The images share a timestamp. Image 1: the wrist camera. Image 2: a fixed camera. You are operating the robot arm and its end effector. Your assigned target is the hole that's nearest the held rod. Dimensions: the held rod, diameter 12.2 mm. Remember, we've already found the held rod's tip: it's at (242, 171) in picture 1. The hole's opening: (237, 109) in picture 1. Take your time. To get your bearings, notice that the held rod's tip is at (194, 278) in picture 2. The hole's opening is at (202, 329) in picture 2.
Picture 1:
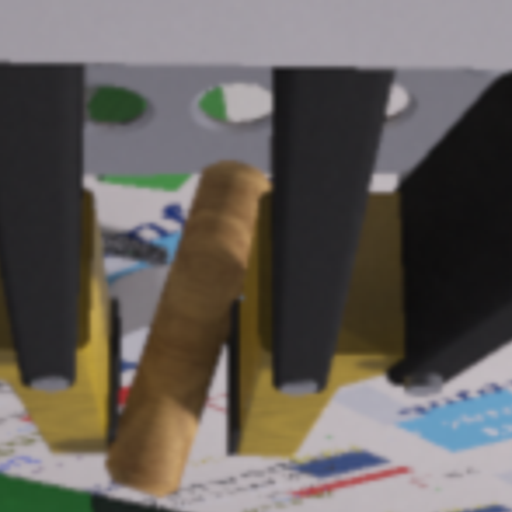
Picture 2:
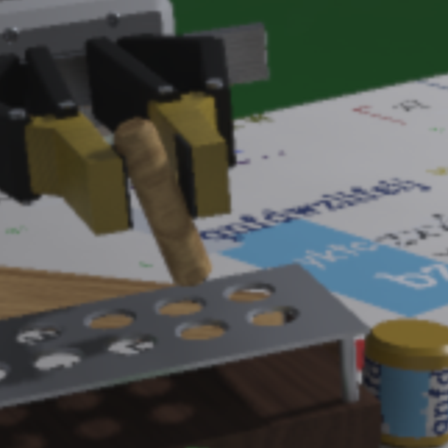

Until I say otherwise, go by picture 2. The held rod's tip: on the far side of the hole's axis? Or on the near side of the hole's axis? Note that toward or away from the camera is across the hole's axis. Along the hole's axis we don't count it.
far side
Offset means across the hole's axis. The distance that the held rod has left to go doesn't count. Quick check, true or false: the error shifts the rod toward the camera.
False
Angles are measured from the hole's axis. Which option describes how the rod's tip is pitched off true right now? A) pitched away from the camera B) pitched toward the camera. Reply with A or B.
A
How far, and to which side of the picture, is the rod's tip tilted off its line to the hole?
15° to the right
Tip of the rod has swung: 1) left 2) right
2
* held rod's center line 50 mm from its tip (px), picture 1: (143, 468)
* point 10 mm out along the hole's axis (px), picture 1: (237, 164)
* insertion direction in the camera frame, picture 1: [0.01, -0.97, 0.25]
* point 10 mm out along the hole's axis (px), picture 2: (199, 297)
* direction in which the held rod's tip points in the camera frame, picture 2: [0.32, 0.77, 0.56]
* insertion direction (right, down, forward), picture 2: [0.08, 0.92, 0.38]
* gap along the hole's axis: 13.9 mm
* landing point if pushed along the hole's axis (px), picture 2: (198, 322)
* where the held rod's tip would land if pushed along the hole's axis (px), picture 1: (242, 92)
